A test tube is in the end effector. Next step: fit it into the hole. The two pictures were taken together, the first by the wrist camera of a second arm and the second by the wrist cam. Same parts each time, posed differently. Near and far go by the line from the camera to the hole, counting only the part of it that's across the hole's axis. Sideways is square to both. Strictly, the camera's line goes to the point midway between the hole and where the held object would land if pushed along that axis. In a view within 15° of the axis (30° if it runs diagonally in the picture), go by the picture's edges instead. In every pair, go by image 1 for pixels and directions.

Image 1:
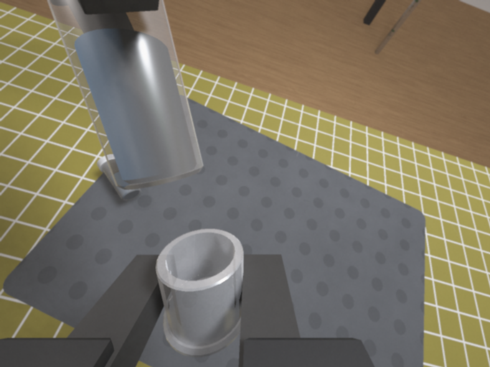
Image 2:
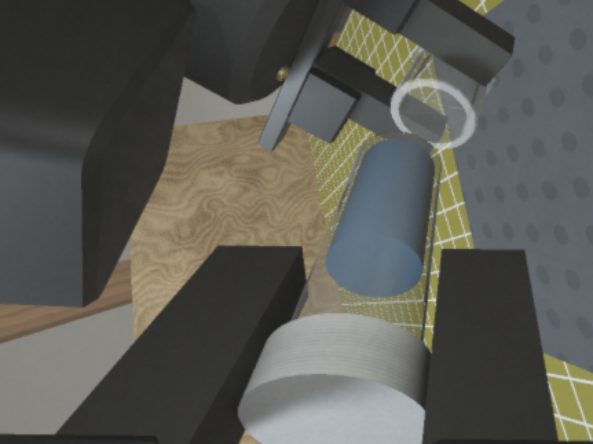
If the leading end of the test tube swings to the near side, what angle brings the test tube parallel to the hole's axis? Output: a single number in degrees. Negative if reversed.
-10
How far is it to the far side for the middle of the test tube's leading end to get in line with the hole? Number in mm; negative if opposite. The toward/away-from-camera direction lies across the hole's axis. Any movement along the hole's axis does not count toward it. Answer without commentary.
1

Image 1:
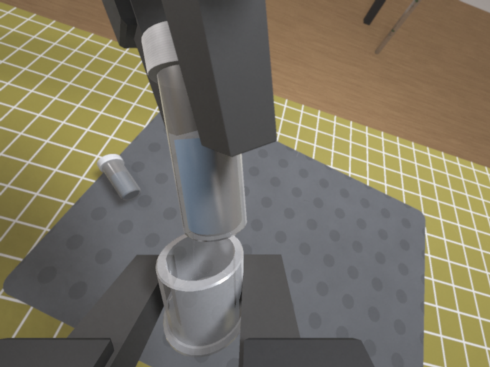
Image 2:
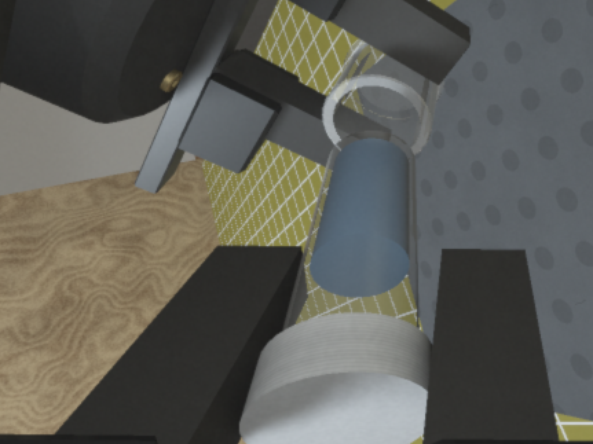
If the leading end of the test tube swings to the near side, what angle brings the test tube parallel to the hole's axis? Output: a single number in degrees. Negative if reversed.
-8
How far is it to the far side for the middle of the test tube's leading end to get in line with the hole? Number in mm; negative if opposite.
-2

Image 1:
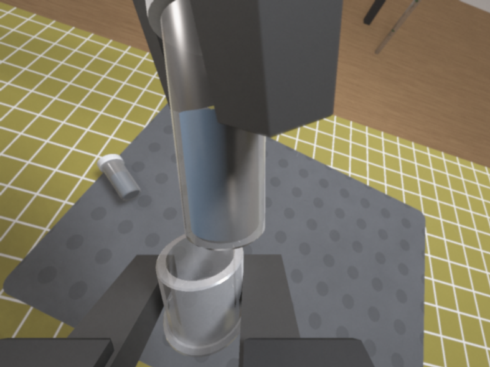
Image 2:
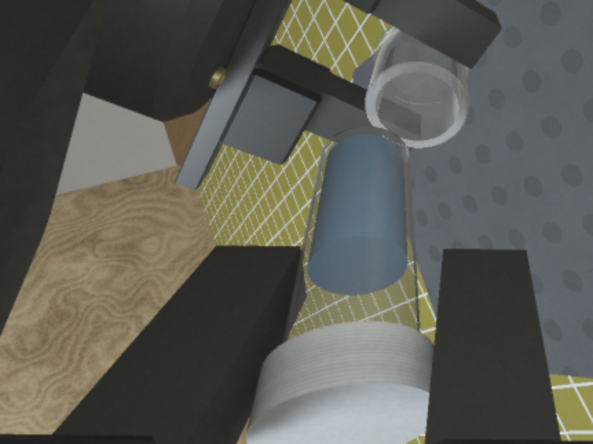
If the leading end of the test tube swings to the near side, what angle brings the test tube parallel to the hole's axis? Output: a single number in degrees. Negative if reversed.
-7
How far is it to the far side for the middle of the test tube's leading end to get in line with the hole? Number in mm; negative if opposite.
9
